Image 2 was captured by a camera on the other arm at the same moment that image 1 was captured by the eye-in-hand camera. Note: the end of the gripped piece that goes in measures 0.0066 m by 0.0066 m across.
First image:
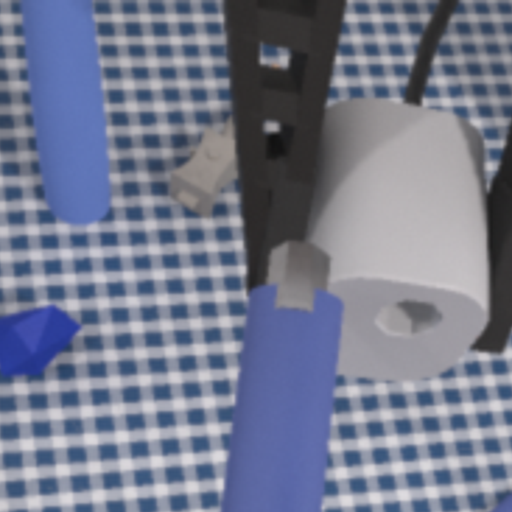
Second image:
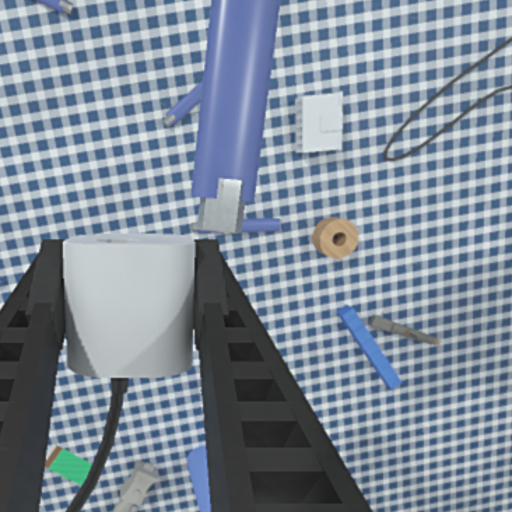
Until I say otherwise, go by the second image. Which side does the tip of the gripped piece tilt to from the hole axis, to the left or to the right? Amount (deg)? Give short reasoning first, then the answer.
Tip at (218, 231)
30 mm back along its center line: (242, 30)
If it were straight, that would be at (224, 29)
The difference has a component of 18.1 px to the right
At about 6.74 px/mm, that's 18.1 / 6.74 = 2.7 mm
Its rear end leans asin(2.7 / 30) = 5° that way, so its tip points to the left
=> 5° left
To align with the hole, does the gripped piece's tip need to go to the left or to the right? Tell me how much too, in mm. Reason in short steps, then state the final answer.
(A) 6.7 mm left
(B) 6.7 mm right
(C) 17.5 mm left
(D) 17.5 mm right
Tip at (218, 231), hole at (118, 240)
Gap along the axis ≈ 2.6 mm
Pushed straight in, it lands at (218, 247)
Its miss has a component of 99.8 px to the right
Scale that way ≈ 5.7 px/mm
Offset = 99.8 / 5.7 = 17.5 mm
=> C
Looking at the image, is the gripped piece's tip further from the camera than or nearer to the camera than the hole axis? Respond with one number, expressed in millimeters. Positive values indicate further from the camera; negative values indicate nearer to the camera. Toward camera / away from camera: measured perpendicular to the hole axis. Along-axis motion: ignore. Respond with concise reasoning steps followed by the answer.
The second image: tip at (218, 231), hole at (118, 240)
The first image: tip at (301, 260), hole at (409, 319)
Let g be the gap along the axis, d the offset away from the second image's camera, and s the offset to the right in the second image
s ≈ 17.5 mm
In the second image it looks 1.4 mm out along the axis: 1.0 g + 0.09 d - 0.01 s = 1.4
In the first image it looks -6.7 mm out along the axis: 0.86 g + 0.48 d - 0.19 s = -6.7
Solving: g = 2.6 mm, d = -11.7 mm
=> -11.7
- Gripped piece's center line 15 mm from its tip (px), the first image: (286, 383)
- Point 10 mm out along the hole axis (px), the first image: (409, 391)
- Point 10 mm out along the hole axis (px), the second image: (117, 186)
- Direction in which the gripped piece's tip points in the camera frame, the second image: [-0.09, 0.98, 0.18]
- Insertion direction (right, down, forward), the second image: [0.00, 0.98, 0.19]
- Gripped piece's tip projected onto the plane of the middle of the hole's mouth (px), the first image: (301, 238)
